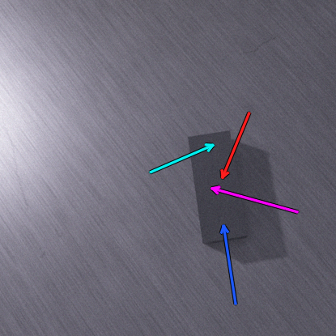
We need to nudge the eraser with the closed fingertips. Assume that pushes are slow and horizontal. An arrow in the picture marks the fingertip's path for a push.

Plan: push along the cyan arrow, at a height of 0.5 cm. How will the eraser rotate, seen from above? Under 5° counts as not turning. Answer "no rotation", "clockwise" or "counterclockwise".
clockwise

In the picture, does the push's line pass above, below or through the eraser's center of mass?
Above it

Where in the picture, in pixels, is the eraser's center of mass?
[217, 187]

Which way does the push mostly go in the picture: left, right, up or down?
right

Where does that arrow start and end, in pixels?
From [150, 172] to [213, 145]
